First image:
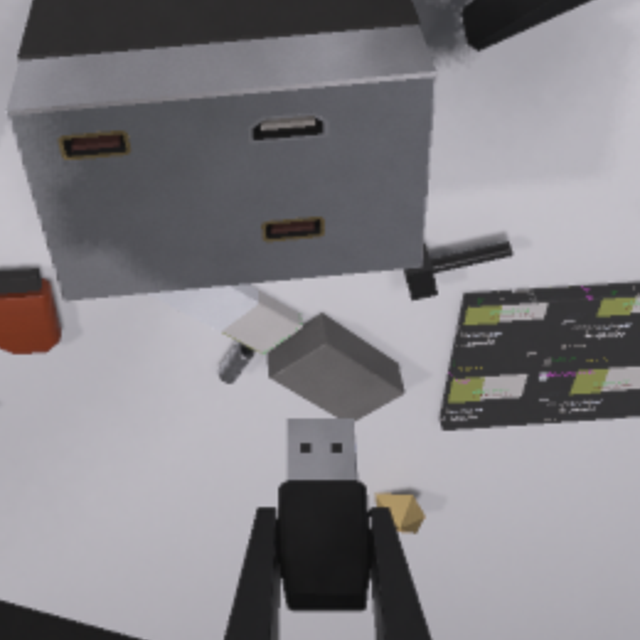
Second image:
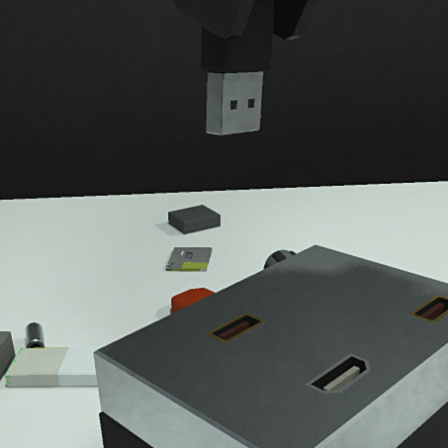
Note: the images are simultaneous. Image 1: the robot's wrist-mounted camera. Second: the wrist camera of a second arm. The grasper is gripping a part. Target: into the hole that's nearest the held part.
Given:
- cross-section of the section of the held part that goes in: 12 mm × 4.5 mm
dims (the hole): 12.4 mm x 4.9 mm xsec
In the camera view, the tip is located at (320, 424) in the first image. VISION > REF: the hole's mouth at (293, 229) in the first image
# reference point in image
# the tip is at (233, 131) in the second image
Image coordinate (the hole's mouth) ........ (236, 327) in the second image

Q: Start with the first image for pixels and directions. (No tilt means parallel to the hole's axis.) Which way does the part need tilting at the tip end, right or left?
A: Left

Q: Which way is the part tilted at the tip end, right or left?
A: Right

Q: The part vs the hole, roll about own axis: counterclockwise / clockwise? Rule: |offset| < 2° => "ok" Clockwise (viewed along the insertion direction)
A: ok
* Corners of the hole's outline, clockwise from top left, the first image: (265, 224), (320, 219), (321, 234), (266, 239)
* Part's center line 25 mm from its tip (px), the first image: (325, 573)
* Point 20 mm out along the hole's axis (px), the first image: (303, 301)
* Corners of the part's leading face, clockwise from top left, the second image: (205, 132), (244, 127), (260, 130), (221, 135)
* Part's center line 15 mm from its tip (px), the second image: (236, 54)
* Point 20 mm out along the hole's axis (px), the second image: (235, 251)
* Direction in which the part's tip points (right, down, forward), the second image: [-0.01, 0.92, 0.38]
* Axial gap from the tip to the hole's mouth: 47 mm
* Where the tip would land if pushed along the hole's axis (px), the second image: (236, 327)
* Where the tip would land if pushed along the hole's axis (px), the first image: (293, 229)
